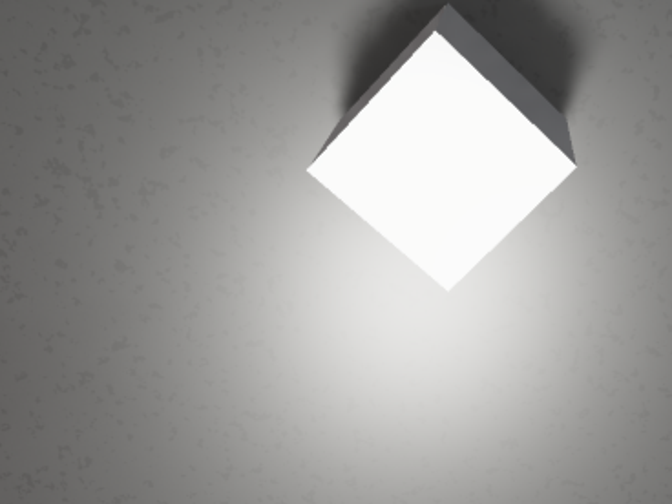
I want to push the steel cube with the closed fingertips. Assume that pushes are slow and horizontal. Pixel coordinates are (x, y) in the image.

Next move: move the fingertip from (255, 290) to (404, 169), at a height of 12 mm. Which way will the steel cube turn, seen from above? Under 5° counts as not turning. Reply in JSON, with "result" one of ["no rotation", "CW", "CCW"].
{"result": "no rotation"}
